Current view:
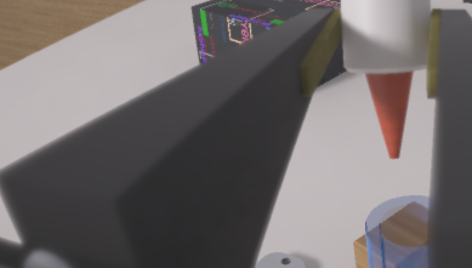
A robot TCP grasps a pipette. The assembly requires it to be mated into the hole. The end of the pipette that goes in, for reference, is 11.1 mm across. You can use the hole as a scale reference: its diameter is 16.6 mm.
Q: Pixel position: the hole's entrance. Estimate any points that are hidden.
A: (413, 224)
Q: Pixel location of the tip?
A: (394, 157)
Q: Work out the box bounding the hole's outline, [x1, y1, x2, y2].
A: [379, 203, 448, 246]
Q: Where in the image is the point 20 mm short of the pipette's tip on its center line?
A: (389, 70)
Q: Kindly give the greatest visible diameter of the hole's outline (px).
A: 69
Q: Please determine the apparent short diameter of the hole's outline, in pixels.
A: 43
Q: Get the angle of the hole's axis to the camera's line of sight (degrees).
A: 50
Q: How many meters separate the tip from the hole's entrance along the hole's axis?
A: 0.018 m
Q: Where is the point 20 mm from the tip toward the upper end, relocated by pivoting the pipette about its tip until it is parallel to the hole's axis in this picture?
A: (390, 78)
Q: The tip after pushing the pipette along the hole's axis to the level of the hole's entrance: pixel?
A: (397, 220)
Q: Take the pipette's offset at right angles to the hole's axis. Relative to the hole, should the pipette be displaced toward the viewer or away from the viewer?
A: Toward the viewer
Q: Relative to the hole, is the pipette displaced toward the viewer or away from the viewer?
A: Away from the viewer
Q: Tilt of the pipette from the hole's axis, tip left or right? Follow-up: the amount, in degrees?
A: 1° right
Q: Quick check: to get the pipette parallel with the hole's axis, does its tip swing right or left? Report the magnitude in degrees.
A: 1° left
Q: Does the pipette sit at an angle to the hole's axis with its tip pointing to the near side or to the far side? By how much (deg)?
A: 19° to the near side
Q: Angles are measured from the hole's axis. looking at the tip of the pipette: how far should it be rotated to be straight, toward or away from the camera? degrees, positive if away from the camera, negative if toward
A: +19°
